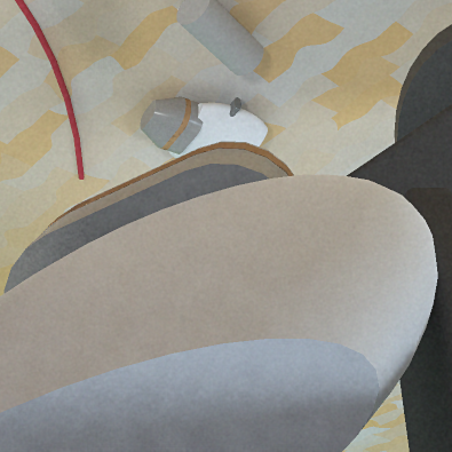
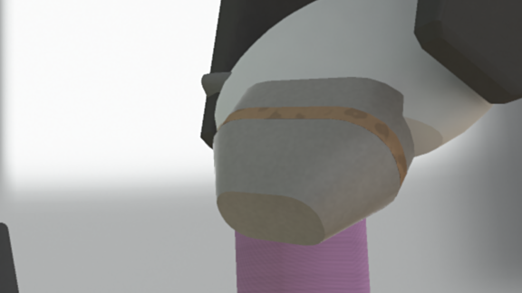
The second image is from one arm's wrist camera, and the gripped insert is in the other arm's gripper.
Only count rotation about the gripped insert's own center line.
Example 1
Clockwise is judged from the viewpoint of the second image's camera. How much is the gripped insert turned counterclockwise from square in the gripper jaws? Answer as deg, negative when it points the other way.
-25
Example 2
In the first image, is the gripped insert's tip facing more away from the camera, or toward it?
away
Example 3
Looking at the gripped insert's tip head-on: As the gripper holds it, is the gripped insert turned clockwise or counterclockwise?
clockwise
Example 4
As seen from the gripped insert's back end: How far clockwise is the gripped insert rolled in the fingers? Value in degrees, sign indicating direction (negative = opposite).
-25
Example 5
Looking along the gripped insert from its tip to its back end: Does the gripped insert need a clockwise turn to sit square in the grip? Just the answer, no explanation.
no
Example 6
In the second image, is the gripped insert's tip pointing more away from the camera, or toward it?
toward
